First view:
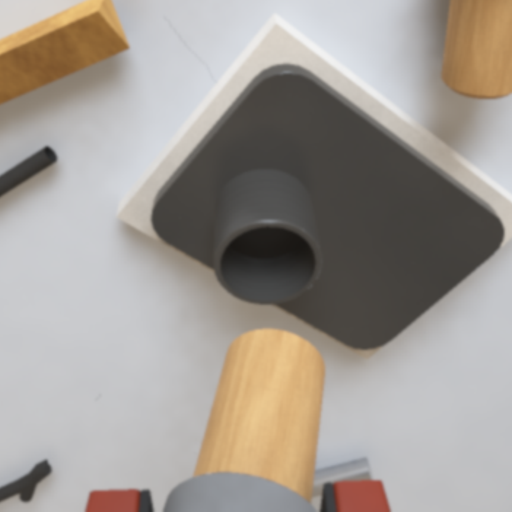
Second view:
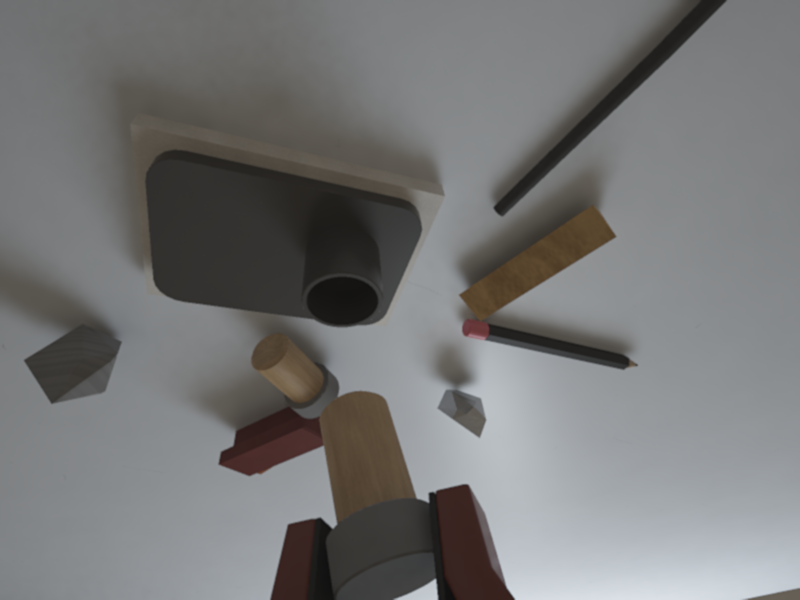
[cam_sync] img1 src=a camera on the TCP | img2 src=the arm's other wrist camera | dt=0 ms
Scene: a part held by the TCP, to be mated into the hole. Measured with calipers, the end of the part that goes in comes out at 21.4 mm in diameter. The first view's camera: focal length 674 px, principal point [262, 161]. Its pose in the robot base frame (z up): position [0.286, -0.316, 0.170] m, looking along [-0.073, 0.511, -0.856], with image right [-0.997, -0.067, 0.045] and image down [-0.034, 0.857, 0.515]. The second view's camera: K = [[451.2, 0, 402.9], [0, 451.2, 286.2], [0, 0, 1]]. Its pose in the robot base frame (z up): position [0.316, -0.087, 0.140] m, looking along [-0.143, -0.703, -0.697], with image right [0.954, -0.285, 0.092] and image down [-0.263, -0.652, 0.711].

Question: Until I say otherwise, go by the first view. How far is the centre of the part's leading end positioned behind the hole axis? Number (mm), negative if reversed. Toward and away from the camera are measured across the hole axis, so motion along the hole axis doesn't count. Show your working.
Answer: The first view: tip at [276, 358], hole at [268, 265]
The second view: tip at [353, 409], hole at [342, 302]
Let g be the gap along the axis, d the offset away from the first view's camera, and s the offset to the right in the first view
s ≈ 0.2 mm
In the first view it looks 20.0 mm out along the axis: 0.64 g + 0.77 d = 20.0
In the second view it looks 33.3 mm out along the axis: 0.73 g - 0.59 d + 0.34 s = 33.3
Solving: g = 39.8 mm, d = -7.1 mm
Final answer: -7.1
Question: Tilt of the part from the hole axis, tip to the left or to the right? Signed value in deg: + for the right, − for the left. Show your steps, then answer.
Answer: Tip at [276, 358]
30 mm back along its center line: [252, 487]
If it were straight, that would be at [287, 488]
The difference has a component of 35.2 px to the left
At about 5.64 px/mm, that's 35.2 / 5.64 = 6.2 mm
Its tail end leans asin(6.2 / 30) = 12° that way, so its tip points to the right
Final answer: +12
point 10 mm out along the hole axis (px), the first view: [270, 290]
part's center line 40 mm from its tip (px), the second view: [385, 542]
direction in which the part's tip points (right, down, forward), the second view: [-0.28, -0.62, 0.73]
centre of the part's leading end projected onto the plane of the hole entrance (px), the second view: [351, 313]
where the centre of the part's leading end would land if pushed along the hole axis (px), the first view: [267, 244]
